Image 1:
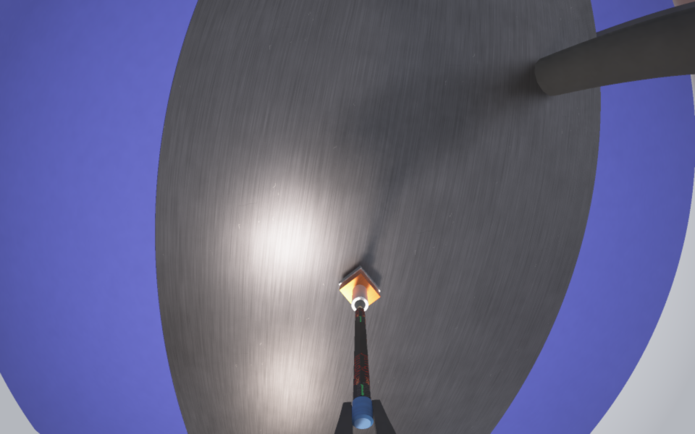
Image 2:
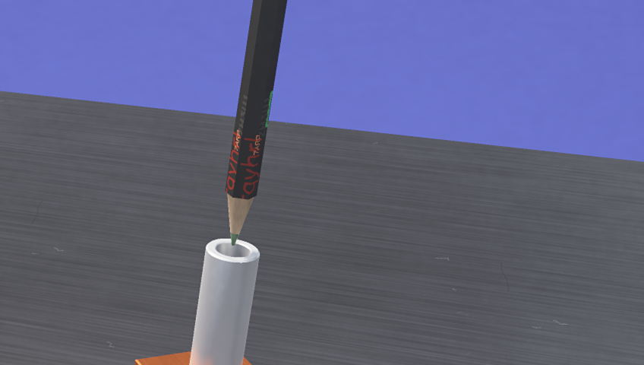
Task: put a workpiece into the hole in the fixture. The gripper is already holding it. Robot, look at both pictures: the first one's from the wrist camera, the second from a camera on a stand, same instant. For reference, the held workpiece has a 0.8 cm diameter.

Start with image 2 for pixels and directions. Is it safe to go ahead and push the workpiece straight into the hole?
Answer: Yes. It's lined up and straight, so push it straight in.
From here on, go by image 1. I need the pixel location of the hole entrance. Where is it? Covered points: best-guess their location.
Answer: (359, 305)
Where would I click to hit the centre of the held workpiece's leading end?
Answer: (359, 305)
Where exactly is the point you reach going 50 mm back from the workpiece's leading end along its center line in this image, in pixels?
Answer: (360, 332)
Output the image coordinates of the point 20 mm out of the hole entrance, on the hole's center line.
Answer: (360, 314)
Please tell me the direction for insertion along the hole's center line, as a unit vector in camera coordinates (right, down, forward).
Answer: [0.03, -0.03, 1.00]
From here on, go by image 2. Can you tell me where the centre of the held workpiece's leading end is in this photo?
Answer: (233, 245)
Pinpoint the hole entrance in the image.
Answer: (233, 249)
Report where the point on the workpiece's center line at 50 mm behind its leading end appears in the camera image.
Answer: (261, 54)
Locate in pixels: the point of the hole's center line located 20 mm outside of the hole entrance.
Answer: (244, 175)
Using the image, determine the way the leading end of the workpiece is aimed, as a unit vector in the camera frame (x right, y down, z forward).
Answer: [-0.16, 0.93, 0.34]
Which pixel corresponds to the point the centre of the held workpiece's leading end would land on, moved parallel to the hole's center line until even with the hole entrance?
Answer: (232, 249)
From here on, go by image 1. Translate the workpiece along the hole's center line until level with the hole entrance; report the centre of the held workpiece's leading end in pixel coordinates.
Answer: (359, 305)
